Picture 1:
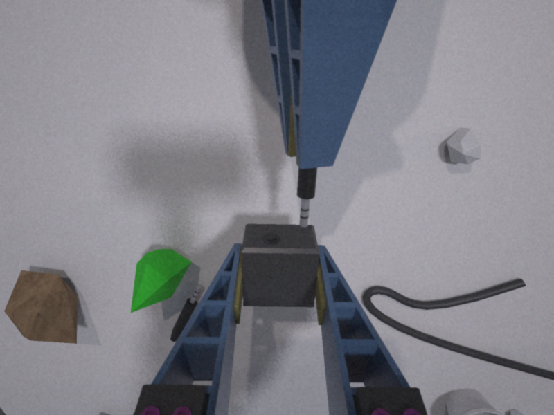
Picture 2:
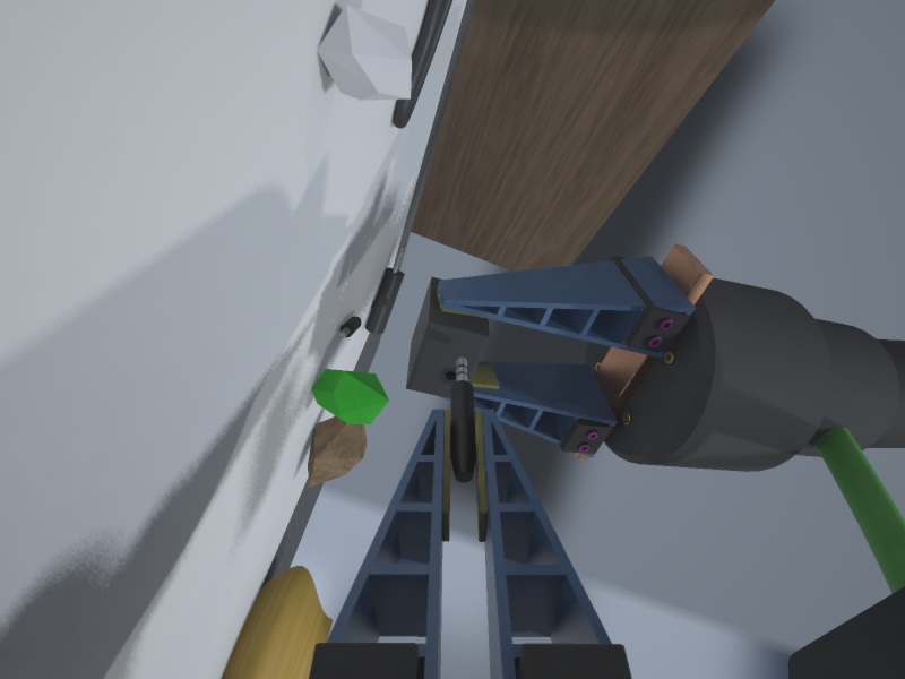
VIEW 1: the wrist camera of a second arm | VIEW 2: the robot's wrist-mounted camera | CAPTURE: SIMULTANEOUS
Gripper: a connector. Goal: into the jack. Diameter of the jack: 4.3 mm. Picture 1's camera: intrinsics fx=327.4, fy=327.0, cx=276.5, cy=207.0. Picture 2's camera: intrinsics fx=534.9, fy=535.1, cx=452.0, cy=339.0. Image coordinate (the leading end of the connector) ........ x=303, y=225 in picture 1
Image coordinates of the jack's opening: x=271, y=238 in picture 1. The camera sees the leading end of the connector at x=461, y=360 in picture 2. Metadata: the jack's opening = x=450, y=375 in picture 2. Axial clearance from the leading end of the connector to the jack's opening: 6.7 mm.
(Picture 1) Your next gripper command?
Shift the connector 13.1 mm left and 0.7 mm to the near side. Then slide it straight in.
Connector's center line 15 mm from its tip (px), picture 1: x=306, y=193
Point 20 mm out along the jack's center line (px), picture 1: x=272, y=196
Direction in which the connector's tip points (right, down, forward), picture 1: [-0.03, 0.88, 0.47]
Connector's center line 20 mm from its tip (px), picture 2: x=462, y=402
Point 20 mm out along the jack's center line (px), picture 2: x=450, y=416
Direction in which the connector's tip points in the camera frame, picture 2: [0.00, -0.60, 0.80]
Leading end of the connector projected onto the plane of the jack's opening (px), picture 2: x=461, y=347
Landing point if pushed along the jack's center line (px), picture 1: x=302, y=239
